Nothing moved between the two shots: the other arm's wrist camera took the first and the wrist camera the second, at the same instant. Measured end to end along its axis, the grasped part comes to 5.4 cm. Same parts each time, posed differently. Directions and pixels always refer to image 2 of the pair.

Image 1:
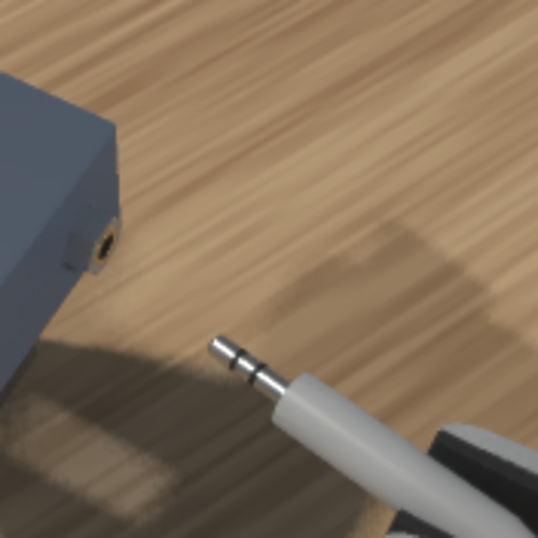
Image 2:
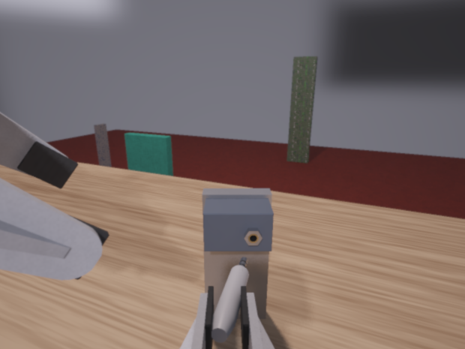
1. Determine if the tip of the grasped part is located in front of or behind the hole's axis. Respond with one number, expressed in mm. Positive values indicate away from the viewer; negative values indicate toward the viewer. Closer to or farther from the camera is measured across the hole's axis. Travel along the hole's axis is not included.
-0.9

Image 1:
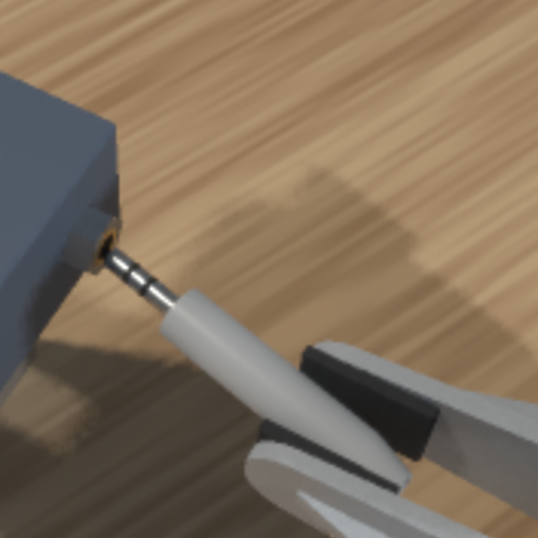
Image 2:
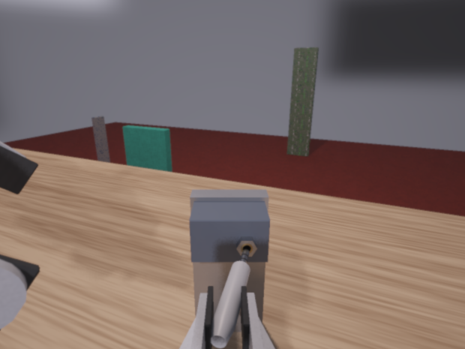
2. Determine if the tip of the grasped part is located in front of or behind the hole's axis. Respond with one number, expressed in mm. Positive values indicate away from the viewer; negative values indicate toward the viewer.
+1.2

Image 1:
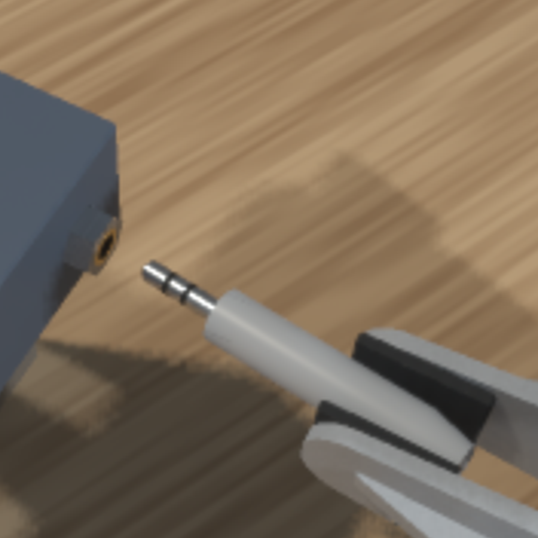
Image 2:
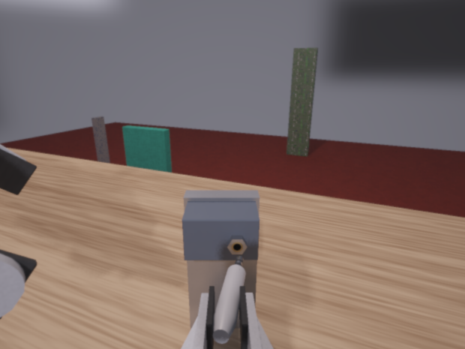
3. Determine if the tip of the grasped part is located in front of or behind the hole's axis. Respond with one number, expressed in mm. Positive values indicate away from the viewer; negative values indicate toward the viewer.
+2.7
